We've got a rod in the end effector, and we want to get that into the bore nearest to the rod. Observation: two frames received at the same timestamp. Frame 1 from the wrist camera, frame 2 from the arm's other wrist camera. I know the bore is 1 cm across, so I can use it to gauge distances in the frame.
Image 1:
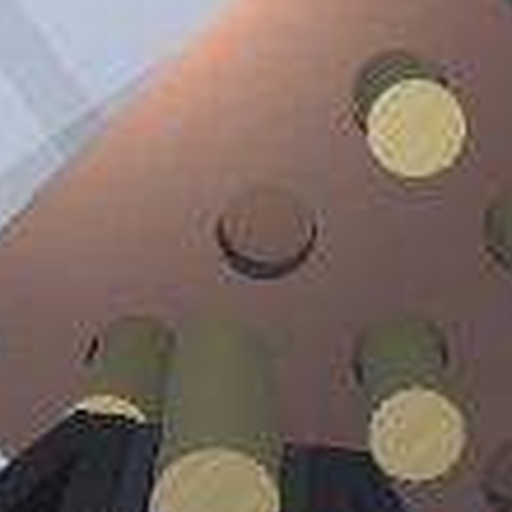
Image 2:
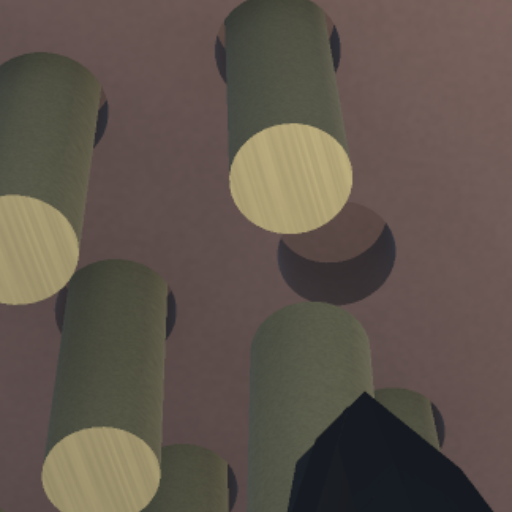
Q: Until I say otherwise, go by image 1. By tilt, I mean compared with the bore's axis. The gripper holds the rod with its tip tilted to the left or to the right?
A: The tip is tilted to the left.

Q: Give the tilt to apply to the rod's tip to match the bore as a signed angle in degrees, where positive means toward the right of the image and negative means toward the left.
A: +2.7°

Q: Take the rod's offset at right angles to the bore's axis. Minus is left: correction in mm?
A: 3.3 mm

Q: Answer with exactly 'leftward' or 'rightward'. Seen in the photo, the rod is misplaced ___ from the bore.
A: leftward

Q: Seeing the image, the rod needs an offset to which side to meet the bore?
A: The right

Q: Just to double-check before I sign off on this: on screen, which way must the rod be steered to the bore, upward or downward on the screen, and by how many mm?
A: Upward, 6.1 mm

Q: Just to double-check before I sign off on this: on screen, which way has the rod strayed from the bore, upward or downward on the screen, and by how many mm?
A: Downward, 6.1 mm

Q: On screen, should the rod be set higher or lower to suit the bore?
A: higher
